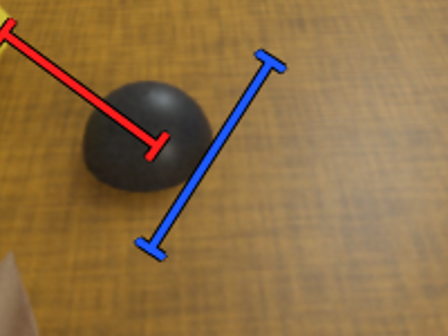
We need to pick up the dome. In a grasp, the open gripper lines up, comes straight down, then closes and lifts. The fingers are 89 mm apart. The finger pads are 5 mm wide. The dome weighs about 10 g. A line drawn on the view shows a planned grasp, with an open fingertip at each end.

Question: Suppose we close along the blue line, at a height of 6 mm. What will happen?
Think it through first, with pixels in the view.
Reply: Open fingertips: (150, 249) and (270, 61)
Way in: clear.
Between the pads: nothing. They close 1 mm to the side of it.
Answer: The fingers miss it, and close on air.
